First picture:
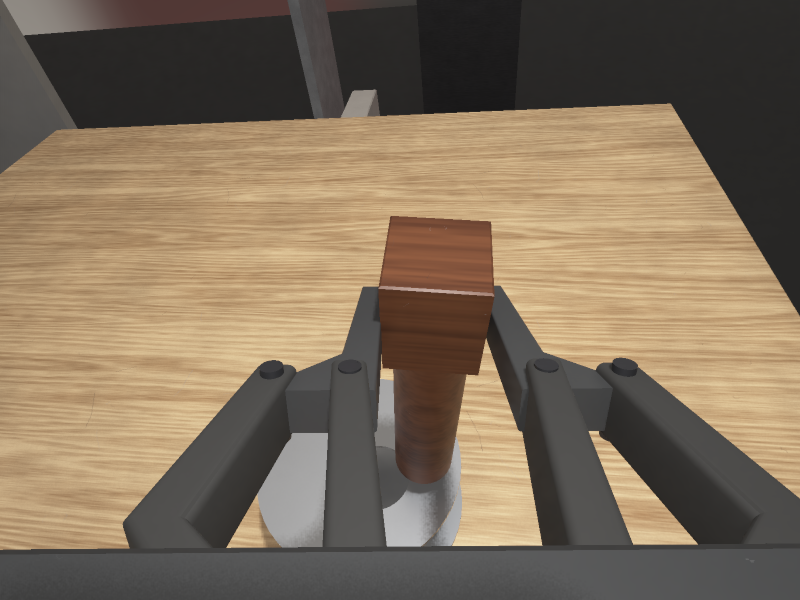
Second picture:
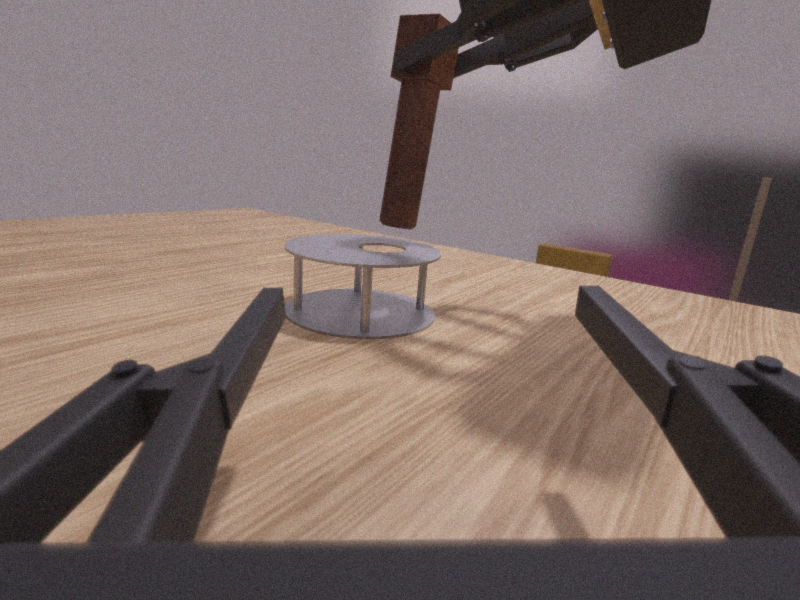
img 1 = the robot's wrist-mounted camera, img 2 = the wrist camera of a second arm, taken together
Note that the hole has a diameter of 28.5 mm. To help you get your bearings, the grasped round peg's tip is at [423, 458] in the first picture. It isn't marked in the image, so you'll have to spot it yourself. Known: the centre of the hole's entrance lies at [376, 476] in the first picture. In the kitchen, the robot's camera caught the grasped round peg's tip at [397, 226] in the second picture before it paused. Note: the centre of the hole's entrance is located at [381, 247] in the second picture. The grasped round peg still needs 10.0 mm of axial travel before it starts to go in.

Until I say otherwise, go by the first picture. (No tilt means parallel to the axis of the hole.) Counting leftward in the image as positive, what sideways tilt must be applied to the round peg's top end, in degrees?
5°

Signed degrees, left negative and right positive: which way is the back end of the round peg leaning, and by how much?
+5°

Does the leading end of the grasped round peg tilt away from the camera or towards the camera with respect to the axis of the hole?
Away

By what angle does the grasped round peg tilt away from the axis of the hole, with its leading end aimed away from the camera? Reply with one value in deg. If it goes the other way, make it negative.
4
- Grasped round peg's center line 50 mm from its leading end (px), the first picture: [428, 394]
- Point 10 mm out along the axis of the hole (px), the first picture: [373, 465]
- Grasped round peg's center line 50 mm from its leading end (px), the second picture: [411, 142]
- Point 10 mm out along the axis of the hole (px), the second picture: [382, 230]
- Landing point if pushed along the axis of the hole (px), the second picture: [395, 242]
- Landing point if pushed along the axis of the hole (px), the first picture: [424, 469]
